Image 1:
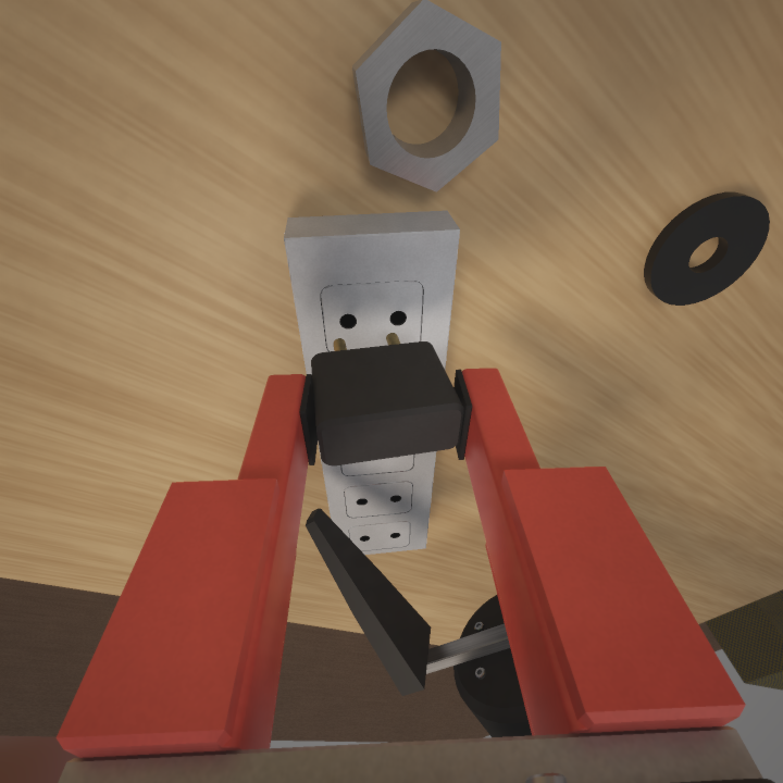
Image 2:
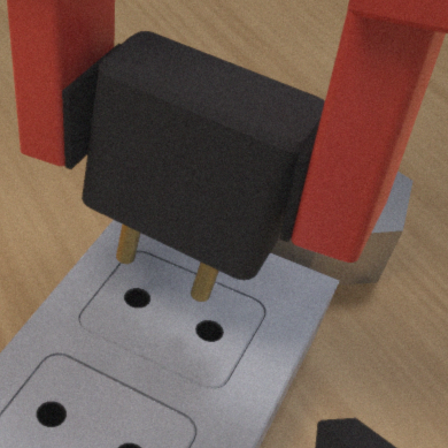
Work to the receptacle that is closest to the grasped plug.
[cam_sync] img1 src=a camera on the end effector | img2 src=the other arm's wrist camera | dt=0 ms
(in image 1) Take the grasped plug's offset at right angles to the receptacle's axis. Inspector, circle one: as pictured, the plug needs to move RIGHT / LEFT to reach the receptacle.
Right
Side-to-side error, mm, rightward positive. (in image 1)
-4 mm
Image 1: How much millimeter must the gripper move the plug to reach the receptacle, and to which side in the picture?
4 mm to the right
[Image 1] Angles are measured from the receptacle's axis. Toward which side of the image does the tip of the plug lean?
Left
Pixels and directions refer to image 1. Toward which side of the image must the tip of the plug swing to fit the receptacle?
Right
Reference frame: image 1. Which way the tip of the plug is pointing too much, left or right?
It points too much to the left.
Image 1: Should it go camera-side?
Yes.
